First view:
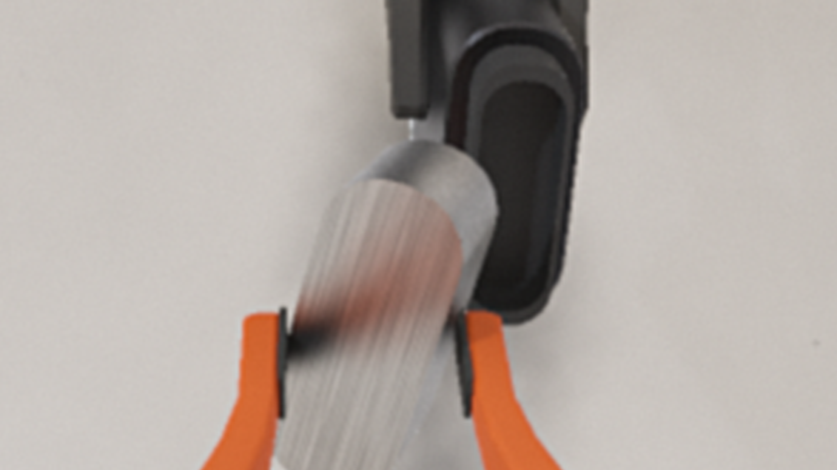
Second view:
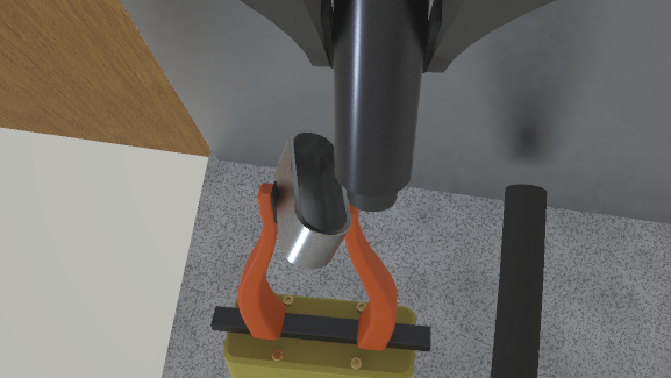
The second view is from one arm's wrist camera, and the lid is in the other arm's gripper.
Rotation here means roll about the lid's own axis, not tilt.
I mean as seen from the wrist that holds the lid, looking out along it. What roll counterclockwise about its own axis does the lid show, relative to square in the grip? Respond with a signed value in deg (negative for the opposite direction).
-15

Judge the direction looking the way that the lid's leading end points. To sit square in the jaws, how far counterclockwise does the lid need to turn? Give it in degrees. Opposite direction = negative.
15

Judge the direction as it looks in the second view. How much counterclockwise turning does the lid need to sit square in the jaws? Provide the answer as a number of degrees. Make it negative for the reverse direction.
-15
